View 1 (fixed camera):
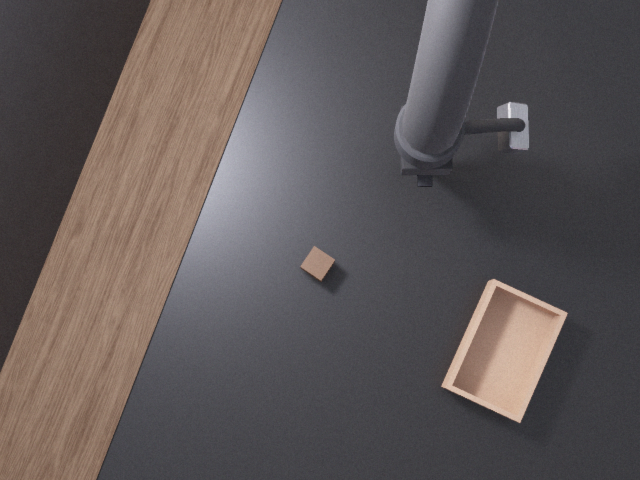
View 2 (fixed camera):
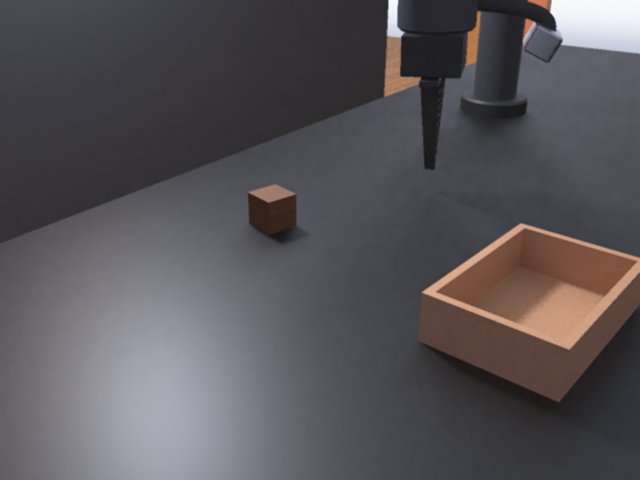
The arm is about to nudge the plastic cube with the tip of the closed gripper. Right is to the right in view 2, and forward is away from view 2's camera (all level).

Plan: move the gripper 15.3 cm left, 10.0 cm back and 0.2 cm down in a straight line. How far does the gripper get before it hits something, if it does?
About 14.8 cm
